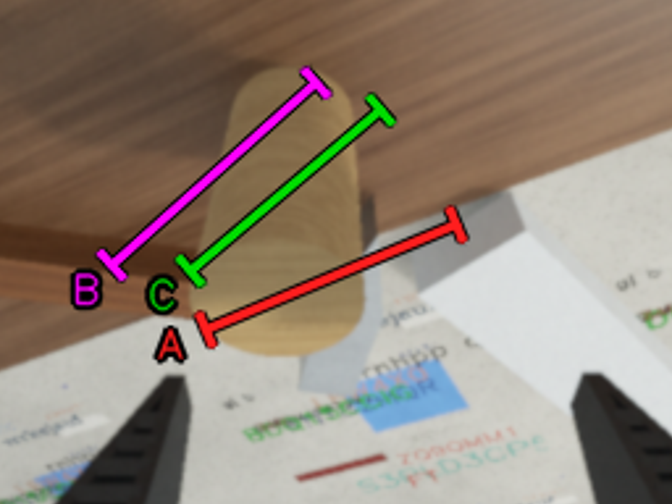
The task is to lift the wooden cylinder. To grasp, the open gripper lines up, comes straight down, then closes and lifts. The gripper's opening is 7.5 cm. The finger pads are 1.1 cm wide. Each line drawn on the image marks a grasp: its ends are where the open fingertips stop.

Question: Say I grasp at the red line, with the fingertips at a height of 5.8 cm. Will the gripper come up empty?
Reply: No
